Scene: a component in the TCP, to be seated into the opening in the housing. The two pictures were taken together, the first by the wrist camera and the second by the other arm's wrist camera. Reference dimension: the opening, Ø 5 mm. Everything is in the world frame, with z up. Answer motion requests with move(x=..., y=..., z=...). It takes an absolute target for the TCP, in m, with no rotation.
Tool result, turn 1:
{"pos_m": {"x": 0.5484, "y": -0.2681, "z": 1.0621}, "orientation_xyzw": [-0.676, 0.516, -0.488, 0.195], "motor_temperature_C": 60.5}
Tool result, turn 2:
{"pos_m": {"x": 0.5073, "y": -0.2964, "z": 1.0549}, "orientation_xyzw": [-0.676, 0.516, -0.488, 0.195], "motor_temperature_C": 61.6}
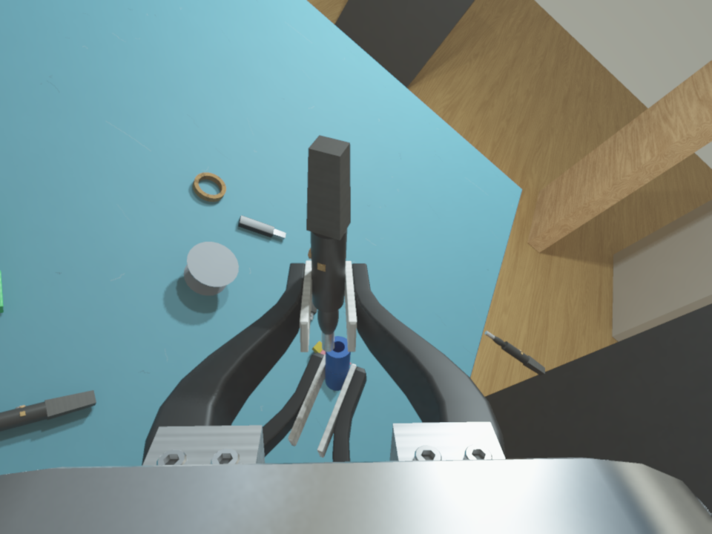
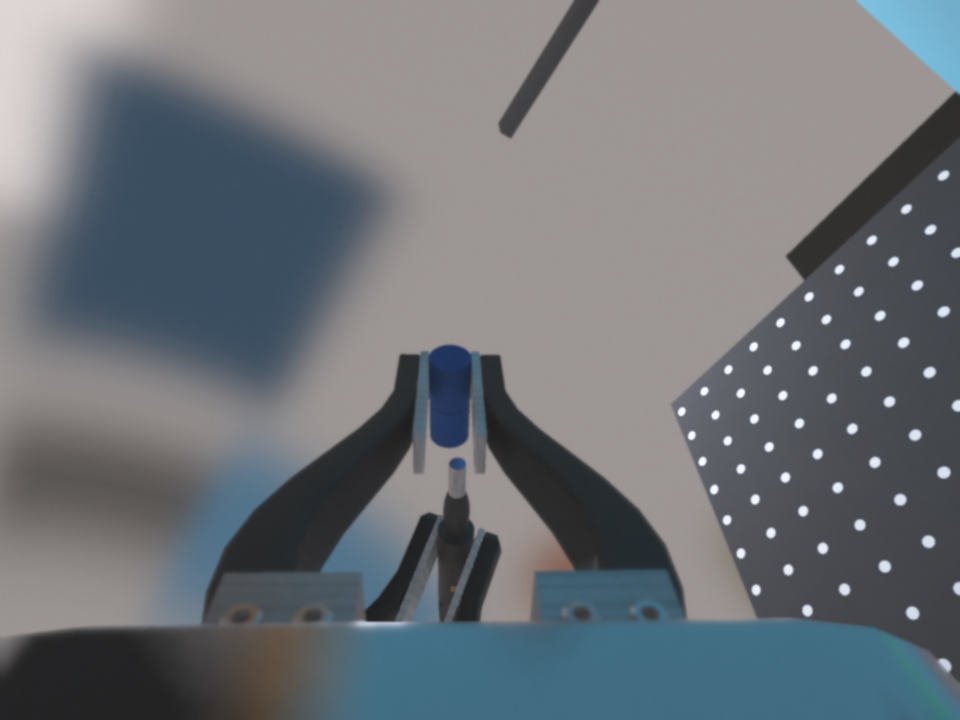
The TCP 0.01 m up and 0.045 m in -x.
move(x=0.4623, y=-0.2964, z=1.0649)

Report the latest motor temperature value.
61.6 C
